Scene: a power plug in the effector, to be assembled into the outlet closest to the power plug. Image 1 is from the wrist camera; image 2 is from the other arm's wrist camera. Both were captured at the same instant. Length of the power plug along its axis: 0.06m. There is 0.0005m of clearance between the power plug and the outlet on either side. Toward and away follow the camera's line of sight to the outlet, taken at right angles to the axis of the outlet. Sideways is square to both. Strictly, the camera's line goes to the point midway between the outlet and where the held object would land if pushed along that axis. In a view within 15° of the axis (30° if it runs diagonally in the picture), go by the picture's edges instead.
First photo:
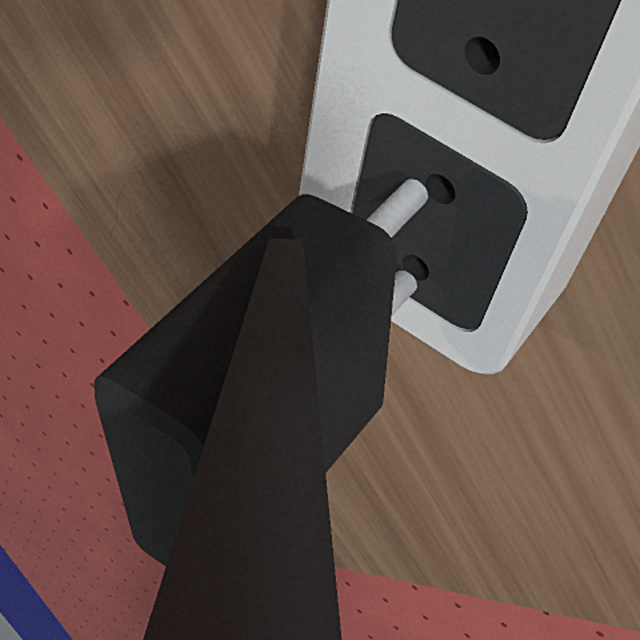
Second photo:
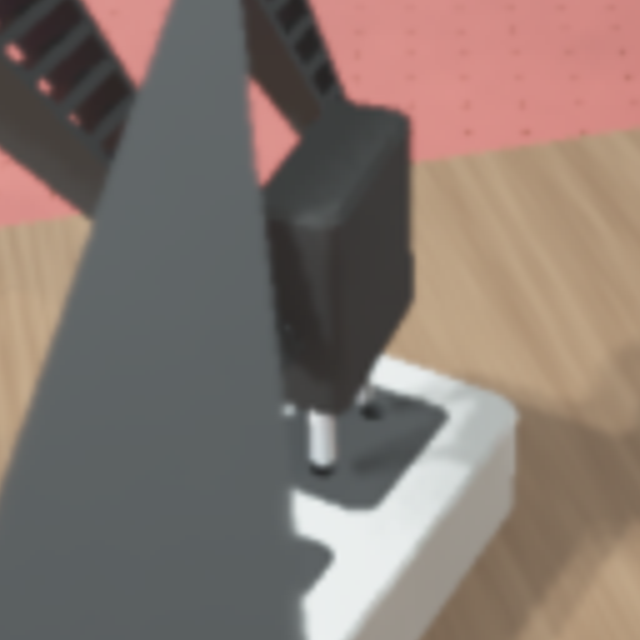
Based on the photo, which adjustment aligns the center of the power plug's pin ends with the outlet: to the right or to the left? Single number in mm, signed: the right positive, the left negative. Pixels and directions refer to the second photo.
+1

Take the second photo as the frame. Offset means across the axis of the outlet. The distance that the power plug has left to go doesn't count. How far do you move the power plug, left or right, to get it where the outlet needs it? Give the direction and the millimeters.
1 mm right

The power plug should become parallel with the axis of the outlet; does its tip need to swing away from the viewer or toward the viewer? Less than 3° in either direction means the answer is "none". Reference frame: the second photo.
none

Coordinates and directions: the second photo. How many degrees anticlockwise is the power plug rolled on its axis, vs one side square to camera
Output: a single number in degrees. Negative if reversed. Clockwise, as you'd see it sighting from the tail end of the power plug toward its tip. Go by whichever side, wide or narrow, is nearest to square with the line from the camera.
-23

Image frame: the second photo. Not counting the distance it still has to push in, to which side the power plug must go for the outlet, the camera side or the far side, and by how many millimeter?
To the far side, 2 mm.

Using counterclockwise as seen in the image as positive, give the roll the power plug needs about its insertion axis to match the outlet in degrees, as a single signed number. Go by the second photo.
-9

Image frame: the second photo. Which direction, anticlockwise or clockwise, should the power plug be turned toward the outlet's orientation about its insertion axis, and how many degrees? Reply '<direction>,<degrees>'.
clockwise,9
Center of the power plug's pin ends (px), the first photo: (412, 236)
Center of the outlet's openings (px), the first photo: (427, 230)
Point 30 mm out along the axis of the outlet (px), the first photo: (320, 344)
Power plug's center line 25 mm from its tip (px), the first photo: (320, 332)
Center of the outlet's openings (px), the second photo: (349, 439)
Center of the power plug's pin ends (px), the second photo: (343, 426)
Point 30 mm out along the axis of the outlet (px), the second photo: (345, 313)
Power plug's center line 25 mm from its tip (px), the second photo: (339, 321)
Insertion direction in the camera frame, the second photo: [0.03, 0.81, 0.58]
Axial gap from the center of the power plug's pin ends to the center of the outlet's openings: 5 mm
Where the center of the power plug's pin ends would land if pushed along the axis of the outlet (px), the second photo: (344, 447)
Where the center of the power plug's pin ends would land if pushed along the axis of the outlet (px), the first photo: (429, 218)

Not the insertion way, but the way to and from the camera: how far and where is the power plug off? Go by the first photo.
2 mm too close to the camera

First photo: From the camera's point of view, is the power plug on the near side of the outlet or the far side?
The near side.
